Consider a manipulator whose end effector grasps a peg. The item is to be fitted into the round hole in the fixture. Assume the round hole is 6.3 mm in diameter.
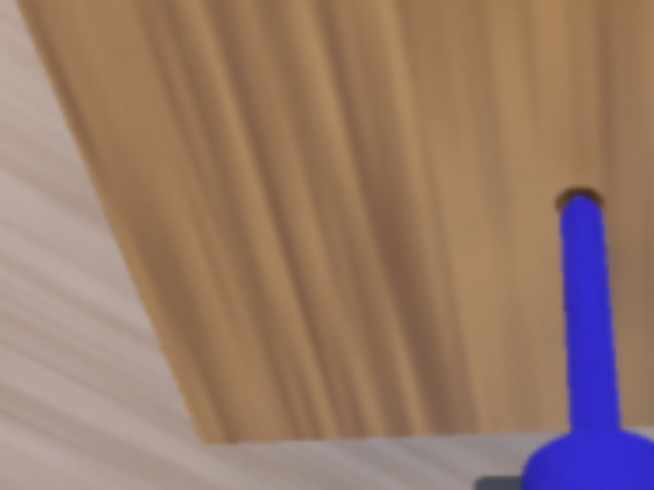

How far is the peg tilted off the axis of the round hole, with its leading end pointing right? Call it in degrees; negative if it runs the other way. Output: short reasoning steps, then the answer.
Leading end at (580, 200)
30 mm back along its center line: (592, 377)
If it were straight, that would be at (584, 372)
The difference has a component of 7.5 px right
At about 8.91 px/mm, that's 7.5 / 8.91 = 0.8 mm
Its tail end leans asin(0.8 / 30) = 2° that way, so its leading end points left
Answer: -2
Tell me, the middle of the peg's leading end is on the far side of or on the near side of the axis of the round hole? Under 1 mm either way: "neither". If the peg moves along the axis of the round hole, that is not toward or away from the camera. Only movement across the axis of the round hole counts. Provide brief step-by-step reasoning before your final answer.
Leading end at (580, 200), round hole at (579, 207)
Gap along the axis ≈ 2.7 mm
Pushed straight in, it lands at (580, 187)
Its miss has a component of 20.4 px to the near side
Scale that way ≈ 5.83 px/mm
Offset = 20.4 / 5.83 = 3.5 mm
Answer: Near side
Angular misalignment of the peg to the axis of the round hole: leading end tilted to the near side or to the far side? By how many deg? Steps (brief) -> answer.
Leading end at (580, 200)
30 mm back along its center line: (592, 377)
If it were straight, that would be at (584, 372)
The difference has a component of 5.8 px to the far side
At about 5.98 px/mm, that's 5.8 / 5.98 = 1.0 mm
Its tail end leans asin(1.0 / 30) = 2° that way, so its leading end points to the near side
Answer: Near side, 2°
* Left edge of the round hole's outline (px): (555, 208)
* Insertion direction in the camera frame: [-0.01, -0.69, 0.72]
